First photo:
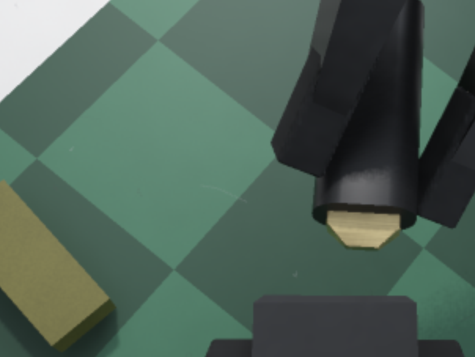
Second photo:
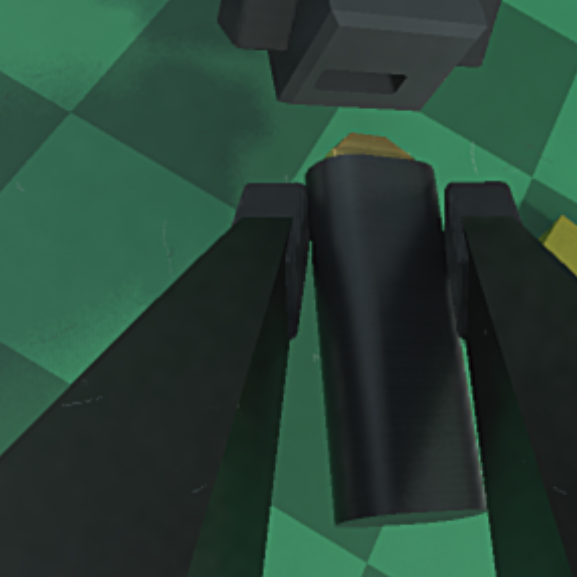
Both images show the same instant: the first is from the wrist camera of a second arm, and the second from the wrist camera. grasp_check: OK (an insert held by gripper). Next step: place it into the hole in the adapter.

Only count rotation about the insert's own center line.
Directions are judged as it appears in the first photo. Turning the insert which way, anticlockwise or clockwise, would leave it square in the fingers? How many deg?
Clockwise, 27 degrees

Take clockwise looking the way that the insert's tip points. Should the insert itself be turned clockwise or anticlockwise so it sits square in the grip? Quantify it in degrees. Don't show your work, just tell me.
Anticlockwise, 27 degrees

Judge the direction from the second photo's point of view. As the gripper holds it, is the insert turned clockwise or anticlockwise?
Clockwise

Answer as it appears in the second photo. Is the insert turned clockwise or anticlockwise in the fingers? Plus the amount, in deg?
Clockwise, 27 degrees
